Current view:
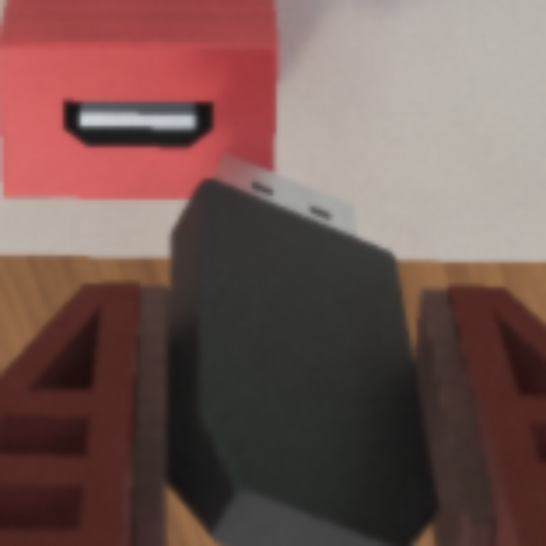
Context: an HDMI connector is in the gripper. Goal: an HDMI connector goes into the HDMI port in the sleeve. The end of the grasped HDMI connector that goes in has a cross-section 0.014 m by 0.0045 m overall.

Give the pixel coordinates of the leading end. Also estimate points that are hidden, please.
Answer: (279, 196)

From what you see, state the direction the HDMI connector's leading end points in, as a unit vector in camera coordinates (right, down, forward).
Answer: [0.04, -0.43, 0.90]

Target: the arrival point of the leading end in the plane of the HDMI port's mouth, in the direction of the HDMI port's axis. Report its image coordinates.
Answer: (278, 191)

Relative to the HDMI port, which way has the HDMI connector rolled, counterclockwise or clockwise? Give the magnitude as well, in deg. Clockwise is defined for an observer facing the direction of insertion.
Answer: Clockwise, 25°

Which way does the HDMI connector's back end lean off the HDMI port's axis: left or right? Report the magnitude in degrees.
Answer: 0°

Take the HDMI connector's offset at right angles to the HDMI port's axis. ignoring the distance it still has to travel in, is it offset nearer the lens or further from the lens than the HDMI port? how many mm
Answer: further from the lens, 7.7 mm

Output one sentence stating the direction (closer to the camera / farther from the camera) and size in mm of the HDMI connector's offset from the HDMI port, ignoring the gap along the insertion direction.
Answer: The HDMI connector is 7.7 mm farther from the camera.

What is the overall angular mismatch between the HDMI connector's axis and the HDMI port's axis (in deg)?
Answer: 0°
